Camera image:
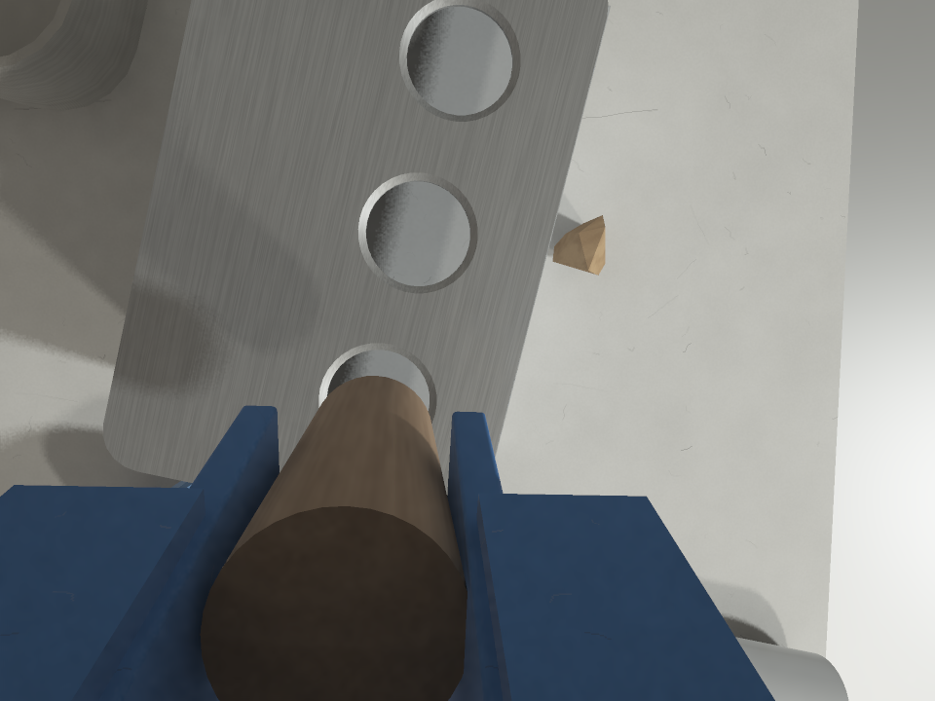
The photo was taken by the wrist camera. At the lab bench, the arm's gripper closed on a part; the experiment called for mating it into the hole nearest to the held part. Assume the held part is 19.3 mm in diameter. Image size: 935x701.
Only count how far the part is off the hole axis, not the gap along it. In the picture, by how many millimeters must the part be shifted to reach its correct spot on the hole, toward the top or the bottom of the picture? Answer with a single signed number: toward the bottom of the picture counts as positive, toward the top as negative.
-1.4 mm
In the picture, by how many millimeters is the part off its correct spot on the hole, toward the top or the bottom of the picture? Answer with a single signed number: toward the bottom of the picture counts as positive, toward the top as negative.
+1.4 mm
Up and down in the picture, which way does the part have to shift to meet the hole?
Up
